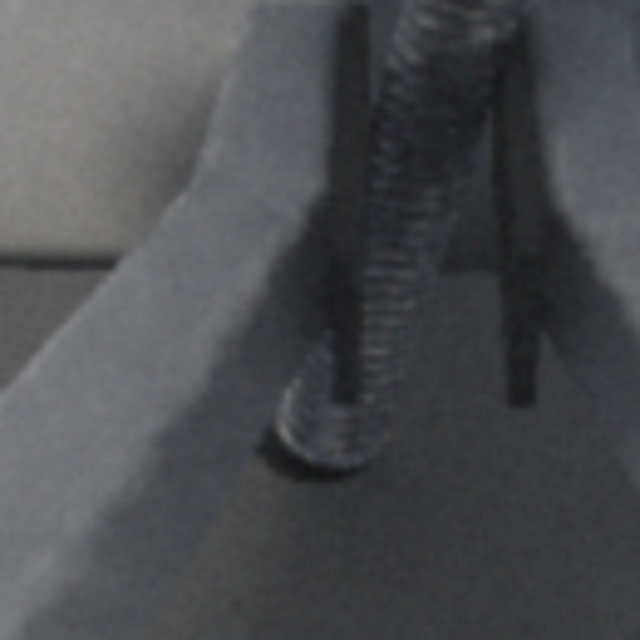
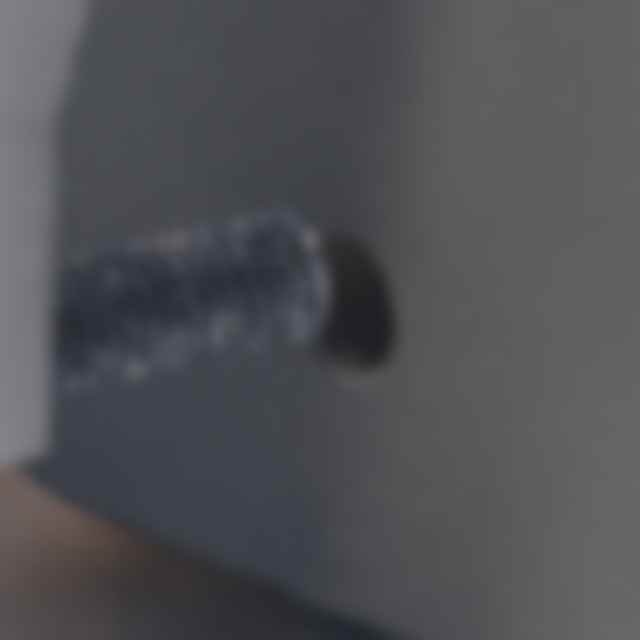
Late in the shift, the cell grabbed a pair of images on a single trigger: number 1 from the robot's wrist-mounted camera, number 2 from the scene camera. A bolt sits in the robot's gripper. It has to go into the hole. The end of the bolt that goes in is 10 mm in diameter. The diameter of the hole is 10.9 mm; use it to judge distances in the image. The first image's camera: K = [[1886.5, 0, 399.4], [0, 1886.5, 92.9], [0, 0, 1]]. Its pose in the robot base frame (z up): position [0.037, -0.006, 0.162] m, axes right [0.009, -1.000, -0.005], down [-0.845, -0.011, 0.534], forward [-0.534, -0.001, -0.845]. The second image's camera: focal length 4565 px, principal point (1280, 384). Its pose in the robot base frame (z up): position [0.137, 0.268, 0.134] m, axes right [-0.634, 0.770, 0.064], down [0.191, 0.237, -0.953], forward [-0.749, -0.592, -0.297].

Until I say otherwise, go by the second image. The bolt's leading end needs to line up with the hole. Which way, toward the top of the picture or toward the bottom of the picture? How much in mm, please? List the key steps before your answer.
Tip at (301, 272), hole at (343, 308)
Gap along the axis ≈ 3.3 mm
Pushed straight in, it lands at (334, 265)
Its miss has a component of 44.0 px toward the top of the picture
Scale that way ≈ 12.9 px/mm
Offset = 44.0 / 12.9 = 3.4 mm
Final answer: Down, 3.4 mm
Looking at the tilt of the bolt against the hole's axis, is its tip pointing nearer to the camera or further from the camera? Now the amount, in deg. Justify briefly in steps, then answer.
If it were straight, the bolt would be seen about 53° from end-on
It's seen about 68° from end-on
Its tail end leans 68 - 53 = 15° further from the camera, so its tip points nearer to the camera
Final answer: Nearer, 15°
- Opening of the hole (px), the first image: (318, 436)
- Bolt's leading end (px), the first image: (328, 434)
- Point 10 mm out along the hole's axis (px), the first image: (317, 354)
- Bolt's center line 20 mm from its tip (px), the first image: (385, 253)
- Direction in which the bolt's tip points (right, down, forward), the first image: [-0.26, 0.86, 0.44]
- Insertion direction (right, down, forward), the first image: [-0.01, 0.85, 0.53]
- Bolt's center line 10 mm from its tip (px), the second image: (178, 299)
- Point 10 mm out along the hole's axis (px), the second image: (239, 332)
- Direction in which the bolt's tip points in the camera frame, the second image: [0.81, -0.21, 0.55]
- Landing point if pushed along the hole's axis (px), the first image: (328, 460)
